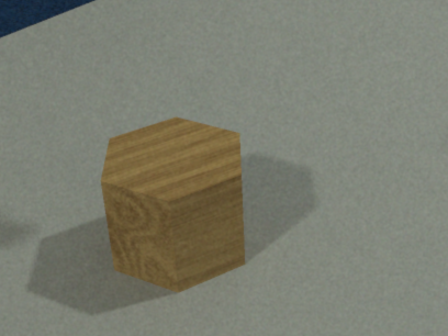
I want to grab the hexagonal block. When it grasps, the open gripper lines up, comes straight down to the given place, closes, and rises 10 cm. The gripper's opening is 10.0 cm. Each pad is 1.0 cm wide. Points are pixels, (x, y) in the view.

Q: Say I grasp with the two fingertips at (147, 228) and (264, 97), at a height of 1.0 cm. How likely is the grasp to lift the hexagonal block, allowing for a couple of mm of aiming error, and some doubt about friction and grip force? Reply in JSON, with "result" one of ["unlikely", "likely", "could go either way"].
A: {"result": "unlikely"}
